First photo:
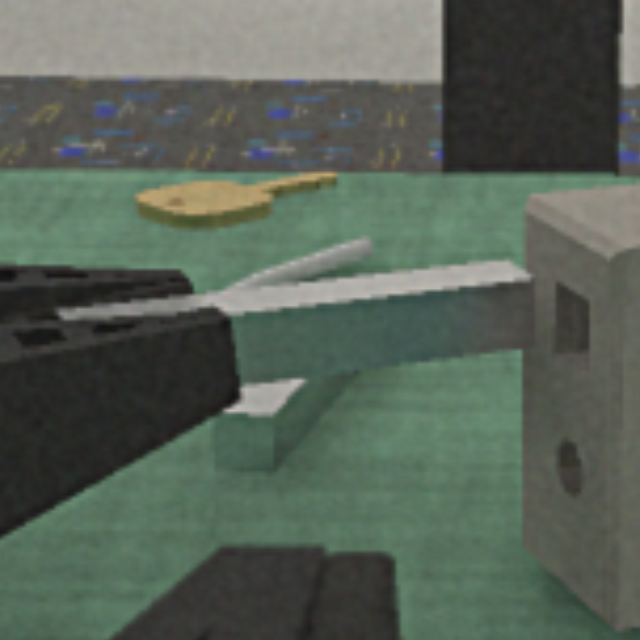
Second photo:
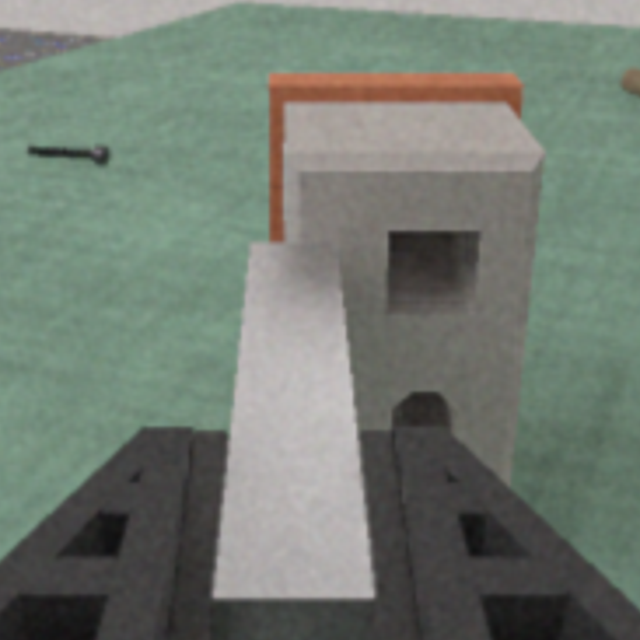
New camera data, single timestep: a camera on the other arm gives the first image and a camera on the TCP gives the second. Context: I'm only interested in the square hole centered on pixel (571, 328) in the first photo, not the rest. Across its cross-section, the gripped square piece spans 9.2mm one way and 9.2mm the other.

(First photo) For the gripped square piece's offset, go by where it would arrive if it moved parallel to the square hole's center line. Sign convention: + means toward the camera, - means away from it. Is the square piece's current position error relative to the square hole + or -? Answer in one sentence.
The error is -.
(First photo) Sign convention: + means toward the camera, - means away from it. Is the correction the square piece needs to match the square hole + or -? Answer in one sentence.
The correction is +.
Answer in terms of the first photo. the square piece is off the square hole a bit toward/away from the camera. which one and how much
away, 15 mm
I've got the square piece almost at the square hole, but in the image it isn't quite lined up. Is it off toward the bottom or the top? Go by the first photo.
top
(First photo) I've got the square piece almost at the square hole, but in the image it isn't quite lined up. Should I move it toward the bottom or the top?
bottom
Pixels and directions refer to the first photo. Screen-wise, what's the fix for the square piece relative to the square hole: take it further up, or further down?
Take it further down on the screen.
